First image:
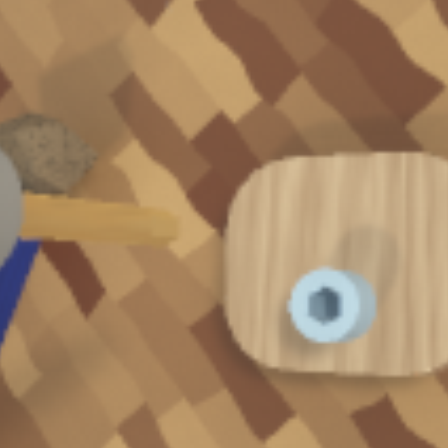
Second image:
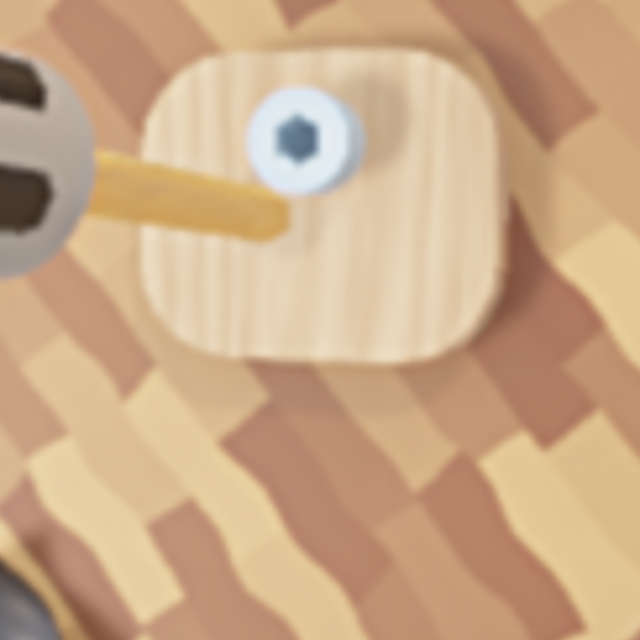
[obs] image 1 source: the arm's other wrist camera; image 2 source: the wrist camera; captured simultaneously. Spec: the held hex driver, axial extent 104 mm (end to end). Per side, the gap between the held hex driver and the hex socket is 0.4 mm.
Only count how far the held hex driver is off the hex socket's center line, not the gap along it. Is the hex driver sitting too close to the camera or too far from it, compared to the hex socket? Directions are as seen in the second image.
Too close
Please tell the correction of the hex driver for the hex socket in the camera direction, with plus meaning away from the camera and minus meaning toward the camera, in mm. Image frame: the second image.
+11.1 mm
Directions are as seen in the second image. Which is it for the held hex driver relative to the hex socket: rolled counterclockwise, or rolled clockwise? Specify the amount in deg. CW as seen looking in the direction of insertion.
Hard to tell from this view: probably between 18° clockwise and 10° counterclockwise. A closer look or another angle would help.
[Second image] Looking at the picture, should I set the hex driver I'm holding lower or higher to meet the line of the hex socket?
higher
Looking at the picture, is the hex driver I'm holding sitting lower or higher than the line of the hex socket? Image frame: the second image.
lower
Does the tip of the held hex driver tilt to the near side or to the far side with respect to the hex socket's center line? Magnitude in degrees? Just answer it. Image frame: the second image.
Near side, 4°
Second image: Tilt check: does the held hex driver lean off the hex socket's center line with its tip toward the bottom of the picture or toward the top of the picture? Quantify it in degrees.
Down, 1°
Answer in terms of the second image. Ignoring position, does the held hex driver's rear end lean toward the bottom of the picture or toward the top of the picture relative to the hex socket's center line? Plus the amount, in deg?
Up, 1°
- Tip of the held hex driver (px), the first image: [165, 228]
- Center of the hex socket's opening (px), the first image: [324, 305]
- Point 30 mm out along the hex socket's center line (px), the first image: [242, 301]
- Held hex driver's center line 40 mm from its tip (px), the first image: [23, 215]
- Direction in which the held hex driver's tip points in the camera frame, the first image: [0.55, -0.02, 0.84]
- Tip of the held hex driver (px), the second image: [269, 216]
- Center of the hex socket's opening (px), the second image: [297, 139]
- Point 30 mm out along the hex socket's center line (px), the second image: [211, 117]
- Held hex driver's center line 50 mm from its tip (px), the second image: [18, 170]
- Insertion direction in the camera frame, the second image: [0.44, 0.00, 0.90]
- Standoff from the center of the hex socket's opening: 37.6 mm
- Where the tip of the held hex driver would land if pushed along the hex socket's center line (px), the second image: [370, 230]
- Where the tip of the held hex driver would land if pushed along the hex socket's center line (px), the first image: [275, 242]
